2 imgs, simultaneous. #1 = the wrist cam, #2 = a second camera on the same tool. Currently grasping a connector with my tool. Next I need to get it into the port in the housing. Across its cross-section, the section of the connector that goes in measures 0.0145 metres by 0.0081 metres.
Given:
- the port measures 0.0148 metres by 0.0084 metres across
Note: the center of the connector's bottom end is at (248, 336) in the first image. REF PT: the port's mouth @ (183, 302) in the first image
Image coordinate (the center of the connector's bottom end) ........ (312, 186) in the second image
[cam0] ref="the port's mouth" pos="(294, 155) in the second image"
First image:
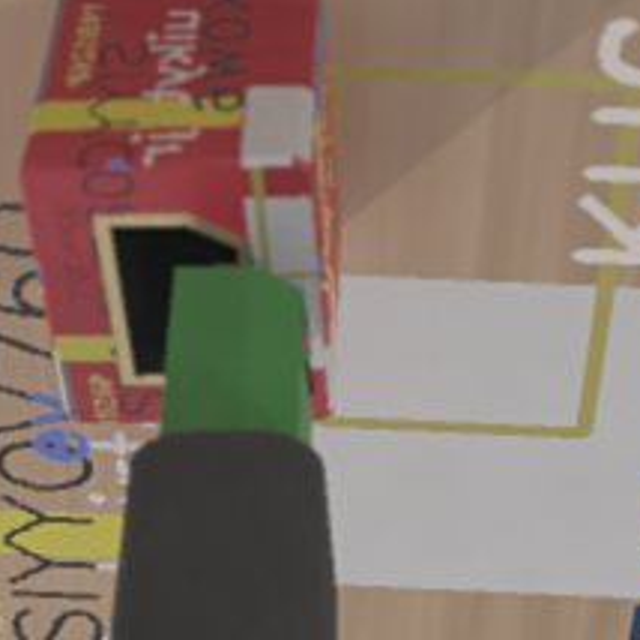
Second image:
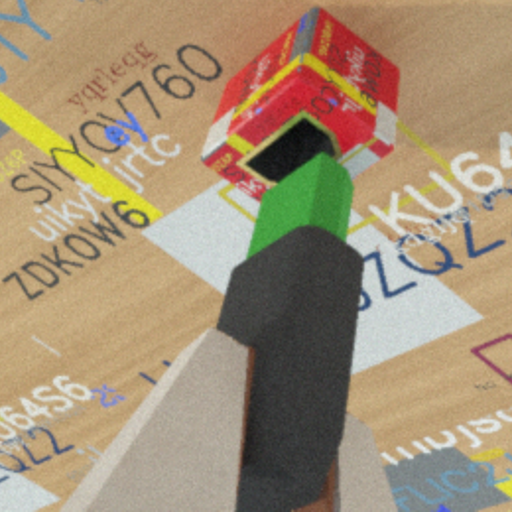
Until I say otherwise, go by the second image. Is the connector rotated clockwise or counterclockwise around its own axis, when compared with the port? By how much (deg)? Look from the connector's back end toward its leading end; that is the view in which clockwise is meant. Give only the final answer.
0°
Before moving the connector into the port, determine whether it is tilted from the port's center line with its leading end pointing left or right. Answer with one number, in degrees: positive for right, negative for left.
1
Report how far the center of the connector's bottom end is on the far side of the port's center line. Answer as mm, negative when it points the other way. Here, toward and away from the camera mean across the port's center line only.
3
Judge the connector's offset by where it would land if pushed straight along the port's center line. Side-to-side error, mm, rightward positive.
4 mm
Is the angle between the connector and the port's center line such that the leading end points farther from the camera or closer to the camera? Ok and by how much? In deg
Closer, 2°
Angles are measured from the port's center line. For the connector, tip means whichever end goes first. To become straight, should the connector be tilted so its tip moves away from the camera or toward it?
It should be tilted so its tip moves away from the camera.
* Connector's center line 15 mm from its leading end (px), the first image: (235, 548)
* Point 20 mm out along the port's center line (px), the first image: (150, 575)
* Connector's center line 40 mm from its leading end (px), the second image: (253, 479)
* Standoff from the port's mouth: 3 mm
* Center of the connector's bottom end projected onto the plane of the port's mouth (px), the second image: (315, 172)
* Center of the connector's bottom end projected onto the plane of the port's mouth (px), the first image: (250, 304)
